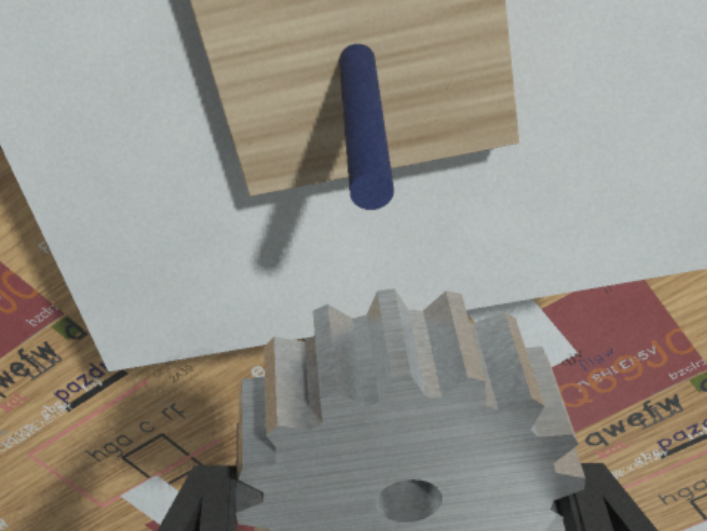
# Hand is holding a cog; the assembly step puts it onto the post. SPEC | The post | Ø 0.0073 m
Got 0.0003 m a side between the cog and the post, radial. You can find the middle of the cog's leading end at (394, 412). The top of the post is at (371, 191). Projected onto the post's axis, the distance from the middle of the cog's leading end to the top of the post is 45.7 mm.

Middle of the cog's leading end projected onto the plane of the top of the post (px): (372, 213)
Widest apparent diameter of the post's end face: 45 px
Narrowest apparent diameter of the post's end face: 37 px
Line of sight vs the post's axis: 33.2 degrees
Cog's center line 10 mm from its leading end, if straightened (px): (401, 471)
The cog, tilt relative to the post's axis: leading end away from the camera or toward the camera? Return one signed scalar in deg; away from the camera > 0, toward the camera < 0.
-0.4
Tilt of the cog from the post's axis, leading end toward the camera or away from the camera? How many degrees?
Toward, 0.4 degrees
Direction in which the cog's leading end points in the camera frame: [-0.03, -0.63, 0.77]
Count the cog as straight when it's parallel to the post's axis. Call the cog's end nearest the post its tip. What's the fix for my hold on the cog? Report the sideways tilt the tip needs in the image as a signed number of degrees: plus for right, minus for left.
2.1°
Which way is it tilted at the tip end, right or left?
left
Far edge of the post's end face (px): (373, 210)
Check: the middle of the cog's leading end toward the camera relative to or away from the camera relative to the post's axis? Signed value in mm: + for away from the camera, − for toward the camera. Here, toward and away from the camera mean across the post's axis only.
+4.3
